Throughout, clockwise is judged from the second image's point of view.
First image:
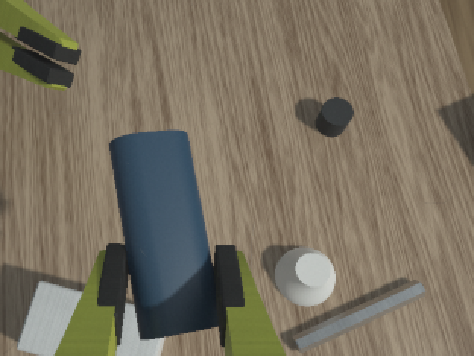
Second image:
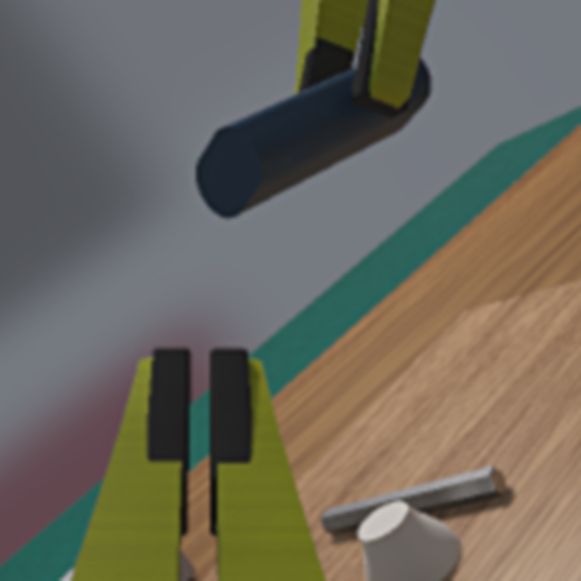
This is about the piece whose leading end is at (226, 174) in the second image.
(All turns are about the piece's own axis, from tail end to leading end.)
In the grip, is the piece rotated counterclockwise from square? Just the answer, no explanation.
yes

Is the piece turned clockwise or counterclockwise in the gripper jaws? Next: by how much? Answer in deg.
counterclockwise, 14 degrees
